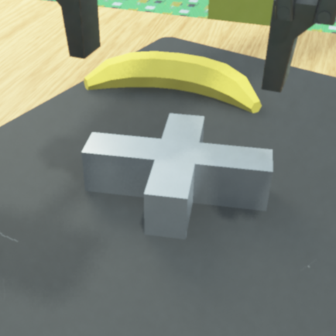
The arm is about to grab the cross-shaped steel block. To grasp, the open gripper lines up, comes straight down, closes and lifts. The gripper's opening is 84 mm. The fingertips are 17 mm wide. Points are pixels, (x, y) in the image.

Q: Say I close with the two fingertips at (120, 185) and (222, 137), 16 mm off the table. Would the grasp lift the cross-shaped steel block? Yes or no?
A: Yes
